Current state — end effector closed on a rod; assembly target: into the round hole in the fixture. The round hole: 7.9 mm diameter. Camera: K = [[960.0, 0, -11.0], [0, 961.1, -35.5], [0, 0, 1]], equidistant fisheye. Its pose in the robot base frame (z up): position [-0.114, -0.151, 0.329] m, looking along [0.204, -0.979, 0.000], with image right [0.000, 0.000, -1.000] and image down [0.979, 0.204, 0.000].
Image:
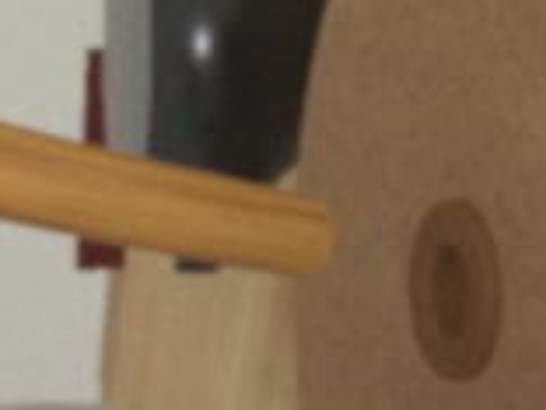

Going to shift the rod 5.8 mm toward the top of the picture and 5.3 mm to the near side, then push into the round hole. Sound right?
Not yet. That move goes the wrong way. Swing the rod's back end 10.4 deg toward the bottom of the picture and 22.2 deg to the far side, pivoting on its tip. Shift the rod 5.8 mm toward the bottom of the picture and 5.3 mm to the near side. Then push it straight in.
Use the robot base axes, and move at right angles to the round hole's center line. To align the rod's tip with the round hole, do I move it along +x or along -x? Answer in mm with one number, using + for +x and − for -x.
2.3
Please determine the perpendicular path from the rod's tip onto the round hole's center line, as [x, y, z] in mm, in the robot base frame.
[2.3, 7.5, 0.0]
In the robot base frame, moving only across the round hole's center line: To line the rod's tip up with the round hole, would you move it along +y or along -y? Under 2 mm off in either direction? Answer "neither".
+y
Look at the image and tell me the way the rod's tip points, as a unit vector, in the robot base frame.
[0.34, -0.23, -0.91]
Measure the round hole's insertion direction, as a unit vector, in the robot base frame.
[0.00, 0.00, -1.00]
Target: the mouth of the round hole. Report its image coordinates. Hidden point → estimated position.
[443, 292]
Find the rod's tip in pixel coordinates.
[310, 238]
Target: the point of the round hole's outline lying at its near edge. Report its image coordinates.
[464, 291]
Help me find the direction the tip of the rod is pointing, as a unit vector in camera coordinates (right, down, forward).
[0.91, 0.29, 0.29]
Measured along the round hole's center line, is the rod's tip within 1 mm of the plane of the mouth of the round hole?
No
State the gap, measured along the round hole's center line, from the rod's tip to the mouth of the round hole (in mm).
10.4
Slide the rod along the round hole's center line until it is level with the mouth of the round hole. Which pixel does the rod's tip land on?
[415, 230]
